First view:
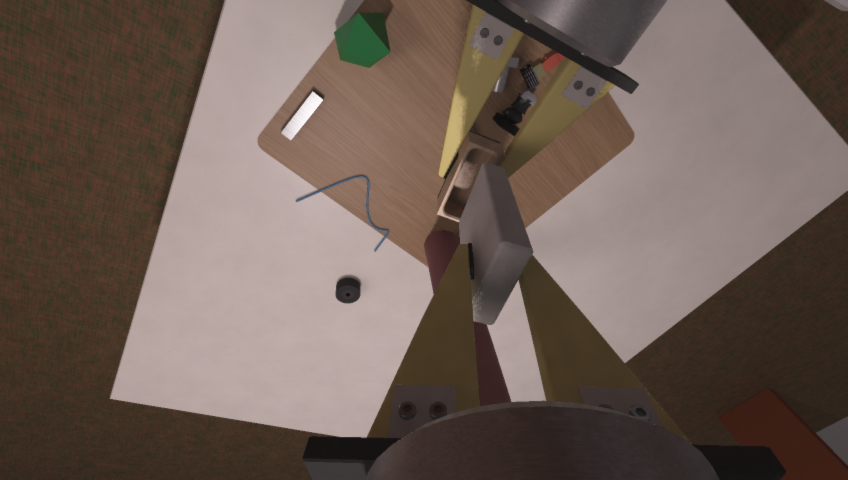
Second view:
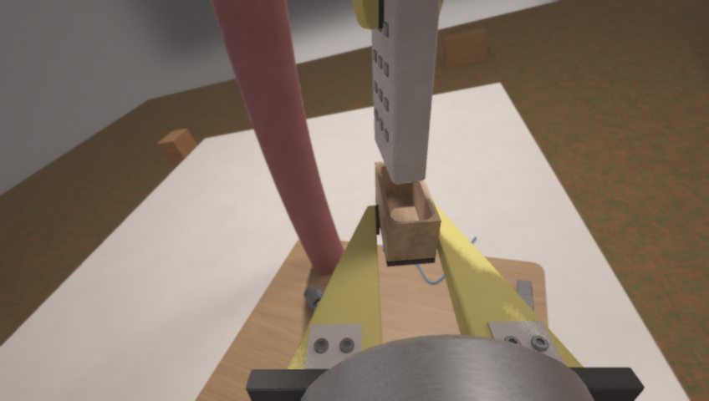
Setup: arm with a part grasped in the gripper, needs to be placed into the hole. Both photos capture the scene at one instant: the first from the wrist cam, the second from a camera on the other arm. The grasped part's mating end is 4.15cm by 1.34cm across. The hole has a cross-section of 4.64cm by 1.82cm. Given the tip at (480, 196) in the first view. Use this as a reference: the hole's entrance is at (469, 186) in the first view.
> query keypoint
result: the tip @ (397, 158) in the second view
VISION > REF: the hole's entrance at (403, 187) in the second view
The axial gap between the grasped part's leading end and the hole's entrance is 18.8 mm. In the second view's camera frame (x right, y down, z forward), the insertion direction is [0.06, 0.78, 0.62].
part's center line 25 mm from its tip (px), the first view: (484, 218)
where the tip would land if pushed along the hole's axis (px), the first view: (478, 184)
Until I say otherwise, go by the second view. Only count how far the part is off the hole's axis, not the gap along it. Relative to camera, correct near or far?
Far
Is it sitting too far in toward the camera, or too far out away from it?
Too far in toward the camera
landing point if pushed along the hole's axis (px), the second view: (396, 192)
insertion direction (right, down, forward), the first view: [0.05, -0.52, 0.85]
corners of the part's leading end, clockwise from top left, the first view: (484, 163), (503, 168), (477, 227), (460, 222)
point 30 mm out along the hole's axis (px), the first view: (472, 208)
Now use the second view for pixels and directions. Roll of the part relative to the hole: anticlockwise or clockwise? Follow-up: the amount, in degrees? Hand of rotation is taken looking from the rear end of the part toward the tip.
anticlockwise, 4°
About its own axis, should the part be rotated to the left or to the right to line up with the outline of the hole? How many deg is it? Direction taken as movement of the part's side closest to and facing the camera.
left, 4°
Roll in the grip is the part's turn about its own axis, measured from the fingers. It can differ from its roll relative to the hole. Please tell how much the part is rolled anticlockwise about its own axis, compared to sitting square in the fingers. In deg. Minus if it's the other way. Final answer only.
-20
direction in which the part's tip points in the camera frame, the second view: [0.07, 0.80, 0.60]
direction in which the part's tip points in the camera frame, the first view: [0.05, -0.54, 0.84]
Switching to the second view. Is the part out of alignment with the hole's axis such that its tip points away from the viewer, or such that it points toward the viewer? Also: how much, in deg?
toward, 1°
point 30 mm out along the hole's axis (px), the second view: (406, 131)
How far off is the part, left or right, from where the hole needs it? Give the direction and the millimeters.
4 mm left
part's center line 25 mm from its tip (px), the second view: (398, 103)
